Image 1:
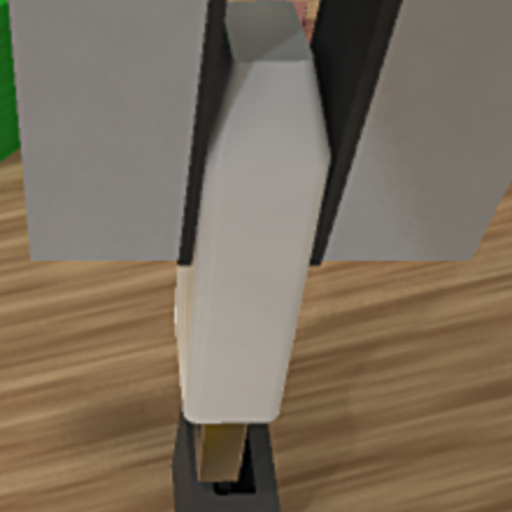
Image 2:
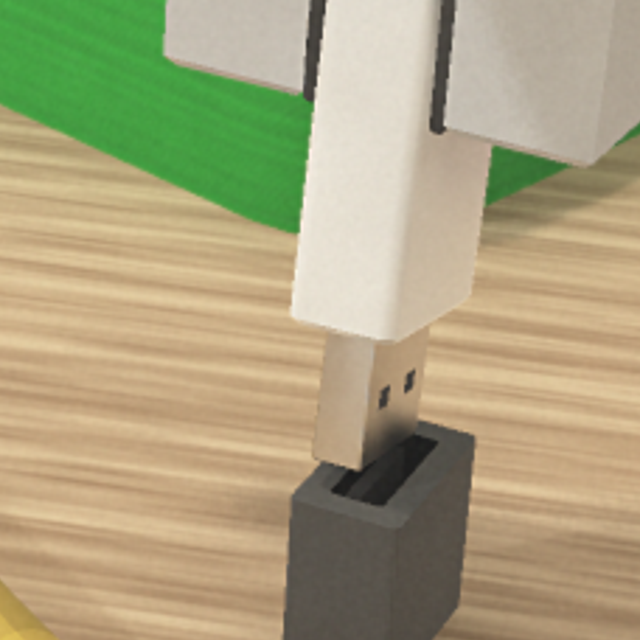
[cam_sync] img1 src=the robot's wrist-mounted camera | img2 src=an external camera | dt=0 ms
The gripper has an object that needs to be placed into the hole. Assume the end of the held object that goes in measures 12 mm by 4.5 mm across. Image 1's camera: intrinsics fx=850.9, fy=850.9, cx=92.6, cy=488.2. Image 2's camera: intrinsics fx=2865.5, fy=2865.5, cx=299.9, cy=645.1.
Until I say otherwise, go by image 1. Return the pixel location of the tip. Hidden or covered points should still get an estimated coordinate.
(213, 443)
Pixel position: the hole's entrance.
(229, 448)
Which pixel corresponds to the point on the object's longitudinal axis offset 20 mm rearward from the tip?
(230, 304)
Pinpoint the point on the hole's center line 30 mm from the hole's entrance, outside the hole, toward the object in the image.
(278, 266)
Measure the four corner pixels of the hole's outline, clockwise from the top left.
(204, 405), (244, 404), (256, 494), (213, 495)
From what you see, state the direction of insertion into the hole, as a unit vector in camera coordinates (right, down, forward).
[0.00, 0.48, 0.87]
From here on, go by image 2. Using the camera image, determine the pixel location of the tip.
(364, 446)
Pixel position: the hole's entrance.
(385, 466)
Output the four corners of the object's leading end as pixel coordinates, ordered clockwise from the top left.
(309, 459), (368, 421), (416, 434), (358, 473)
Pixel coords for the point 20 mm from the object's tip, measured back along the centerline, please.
(393, 216)
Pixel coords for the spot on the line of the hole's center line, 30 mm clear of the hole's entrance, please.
(412, 136)
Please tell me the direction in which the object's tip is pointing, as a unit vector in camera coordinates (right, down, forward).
[-0.11, 0.91, 0.41]
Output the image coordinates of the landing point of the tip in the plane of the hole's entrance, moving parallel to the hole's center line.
(363, 459)
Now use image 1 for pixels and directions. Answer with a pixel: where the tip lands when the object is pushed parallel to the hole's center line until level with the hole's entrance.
(212, 448)
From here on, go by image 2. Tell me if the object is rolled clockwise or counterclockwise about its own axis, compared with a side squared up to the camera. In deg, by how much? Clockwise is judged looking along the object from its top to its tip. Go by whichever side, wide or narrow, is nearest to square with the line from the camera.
21.8 degrees clockwise
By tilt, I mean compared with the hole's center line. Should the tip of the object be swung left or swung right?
It should be swung right.
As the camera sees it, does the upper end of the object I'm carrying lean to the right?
Yes
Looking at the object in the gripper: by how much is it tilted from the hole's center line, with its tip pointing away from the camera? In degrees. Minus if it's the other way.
-10.4
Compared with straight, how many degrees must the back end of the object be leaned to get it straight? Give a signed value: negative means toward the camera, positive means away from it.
-10.4°
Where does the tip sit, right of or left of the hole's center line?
Left
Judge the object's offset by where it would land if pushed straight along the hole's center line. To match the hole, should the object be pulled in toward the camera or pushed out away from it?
Pulled in
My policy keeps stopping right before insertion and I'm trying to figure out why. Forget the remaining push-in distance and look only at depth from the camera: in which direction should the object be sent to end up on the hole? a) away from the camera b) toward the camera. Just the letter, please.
b
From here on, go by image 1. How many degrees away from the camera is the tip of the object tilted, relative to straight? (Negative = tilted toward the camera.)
-9.9°
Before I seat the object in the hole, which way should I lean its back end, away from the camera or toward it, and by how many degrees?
Toward the camera, by 9.9 degrees.
